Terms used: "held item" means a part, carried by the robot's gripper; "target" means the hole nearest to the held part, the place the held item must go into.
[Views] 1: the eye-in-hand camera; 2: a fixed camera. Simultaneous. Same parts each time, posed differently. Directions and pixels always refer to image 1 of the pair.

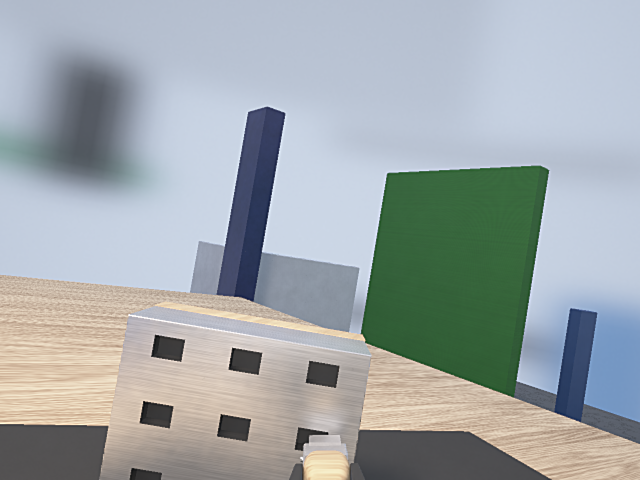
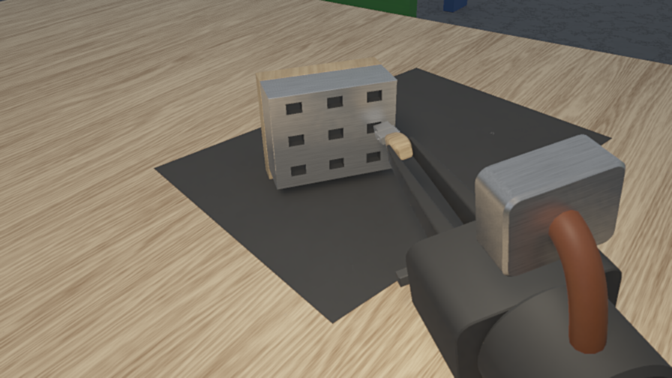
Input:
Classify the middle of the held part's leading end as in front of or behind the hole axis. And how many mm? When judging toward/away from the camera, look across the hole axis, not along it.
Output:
behind, 1 mm

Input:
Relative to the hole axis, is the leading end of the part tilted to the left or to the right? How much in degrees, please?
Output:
left, 0.5°

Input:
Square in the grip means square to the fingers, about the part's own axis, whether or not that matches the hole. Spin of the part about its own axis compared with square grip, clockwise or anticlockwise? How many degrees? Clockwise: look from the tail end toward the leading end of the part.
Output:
clockwise, 0.5°

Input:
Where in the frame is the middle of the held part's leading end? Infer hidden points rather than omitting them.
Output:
(324, 446)

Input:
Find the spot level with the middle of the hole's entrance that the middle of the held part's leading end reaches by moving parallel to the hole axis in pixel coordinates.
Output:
(324, 444)

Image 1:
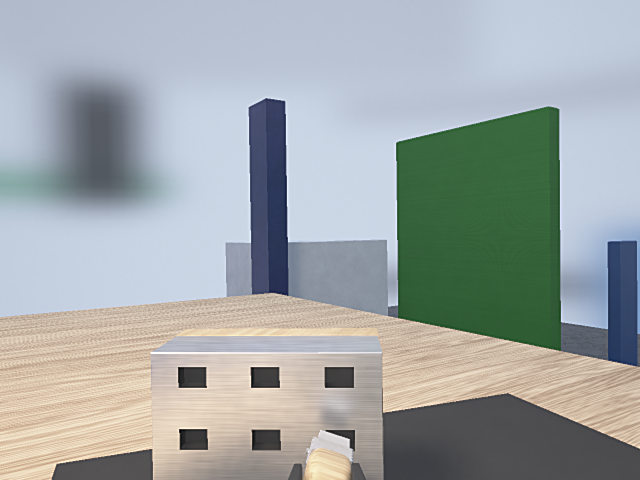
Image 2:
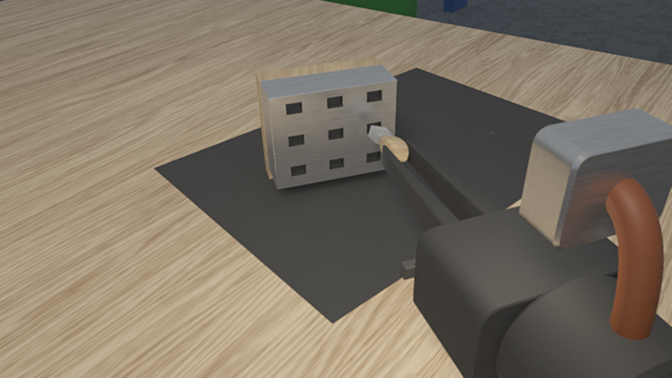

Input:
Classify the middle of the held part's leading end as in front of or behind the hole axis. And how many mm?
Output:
in front, 4 mm

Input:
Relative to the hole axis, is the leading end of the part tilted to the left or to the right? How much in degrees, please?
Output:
right, 0.9°

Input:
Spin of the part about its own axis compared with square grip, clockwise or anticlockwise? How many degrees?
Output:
clockwise, 17.3°

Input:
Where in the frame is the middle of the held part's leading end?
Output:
(331, 444)

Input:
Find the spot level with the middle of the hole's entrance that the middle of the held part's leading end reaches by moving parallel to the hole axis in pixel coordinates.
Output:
(332, 431)

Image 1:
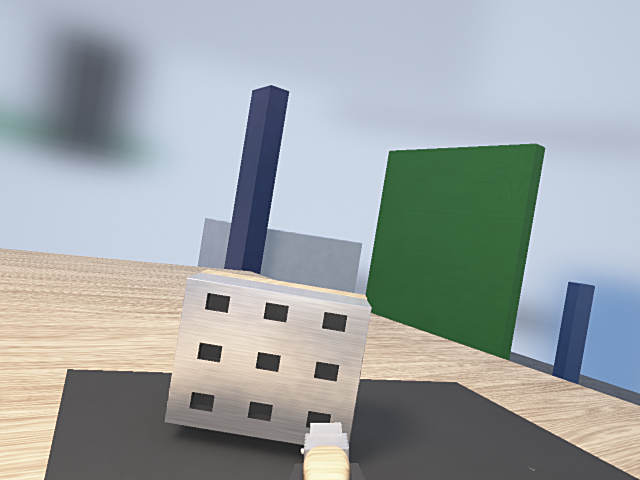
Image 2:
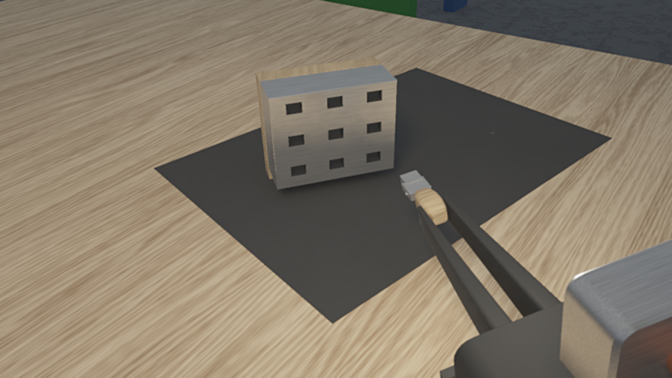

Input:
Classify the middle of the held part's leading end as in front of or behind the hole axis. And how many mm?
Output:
behind, 5 mm

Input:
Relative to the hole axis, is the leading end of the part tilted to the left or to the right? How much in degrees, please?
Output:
0.0°

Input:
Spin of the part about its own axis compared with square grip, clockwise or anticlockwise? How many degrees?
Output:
0.0°

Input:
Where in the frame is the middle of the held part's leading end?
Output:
(326, 433)

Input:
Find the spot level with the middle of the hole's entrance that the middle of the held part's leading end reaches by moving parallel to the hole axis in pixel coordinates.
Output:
(325, 381)

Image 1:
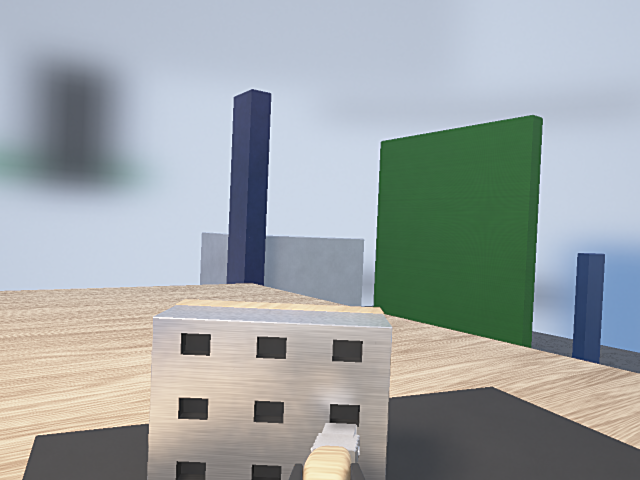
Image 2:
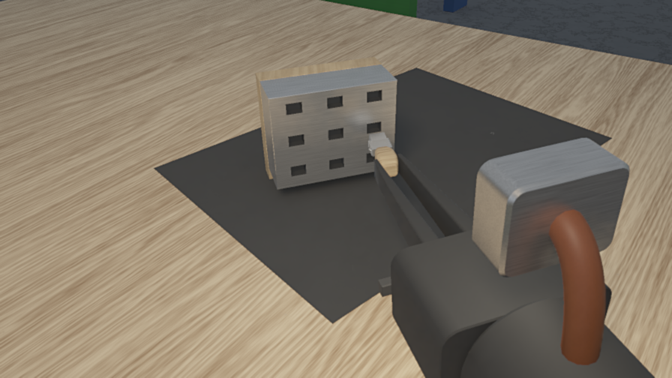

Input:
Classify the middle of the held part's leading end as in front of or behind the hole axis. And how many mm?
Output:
behind, 3 mm

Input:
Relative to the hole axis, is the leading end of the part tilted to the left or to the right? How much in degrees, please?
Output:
right, 9.0°

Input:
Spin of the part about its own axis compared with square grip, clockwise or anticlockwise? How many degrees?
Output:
0.0°

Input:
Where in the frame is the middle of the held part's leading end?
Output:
(341, 433)

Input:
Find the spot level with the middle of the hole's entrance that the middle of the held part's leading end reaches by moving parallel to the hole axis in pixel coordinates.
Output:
(340, 423)
